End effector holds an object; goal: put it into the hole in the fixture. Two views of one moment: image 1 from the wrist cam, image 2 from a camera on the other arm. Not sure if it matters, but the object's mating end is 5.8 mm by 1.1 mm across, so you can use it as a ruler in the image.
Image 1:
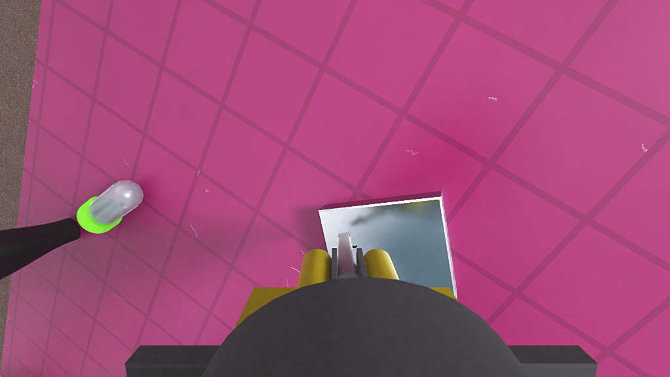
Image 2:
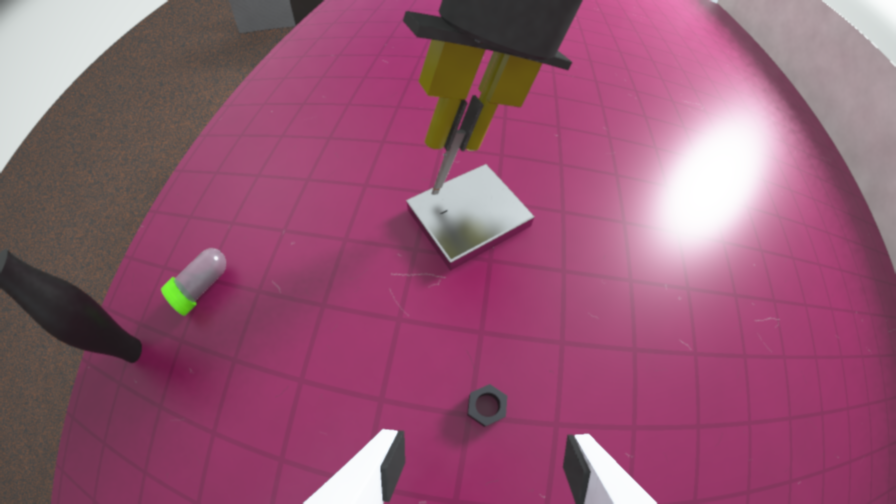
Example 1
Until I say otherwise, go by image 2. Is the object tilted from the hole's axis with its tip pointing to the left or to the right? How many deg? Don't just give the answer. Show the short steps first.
Tip at (435,194)
30 mm back along its center line: (449,157)
If it were straight, that would be at (434,160)
The difference has a component of 15.3 px to the right
At about 1.73 px/mm, that's 15.3 / 1.73 = 8.8 mm
Its rear end leans asin(8.8 / 30) = 17° that way, so its tip points to the left
Answer: 17° left

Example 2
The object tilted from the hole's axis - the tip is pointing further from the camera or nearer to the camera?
Nearer

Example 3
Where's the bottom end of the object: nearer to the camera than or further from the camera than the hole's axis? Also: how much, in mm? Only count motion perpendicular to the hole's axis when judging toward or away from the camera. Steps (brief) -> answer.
Image 2: tip at (435,194), hole at (443,212)
Image 1: tip at (344,233), hole at (352,247)
Let g be the gap along the axis, d the offset away from image 2's camera, and s the offset to the right in image 2
s ≈ -5.4 mm
In image 2 it looks 11.6 mm out along the axis: 0.6 g + 0.8 d + 0.02 s = 11.6
In image 1 it looks -3.1 mm out along the axis: 0.49 g - 0.85 d - 0.18 s = -3.1
Solving: g = 7.4 mm, d = 9.1 mm
Answer: 9.1 mm further
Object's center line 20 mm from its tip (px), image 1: (345,248)
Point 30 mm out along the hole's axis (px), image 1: (333,274)
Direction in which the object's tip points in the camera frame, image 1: [0.00, -0.20, 0.98]
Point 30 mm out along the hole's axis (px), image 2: (444,180)
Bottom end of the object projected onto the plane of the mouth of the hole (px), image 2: (435,201)
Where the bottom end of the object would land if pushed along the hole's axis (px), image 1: (348,228)

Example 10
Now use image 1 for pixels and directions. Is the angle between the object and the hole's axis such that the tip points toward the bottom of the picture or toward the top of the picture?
Down
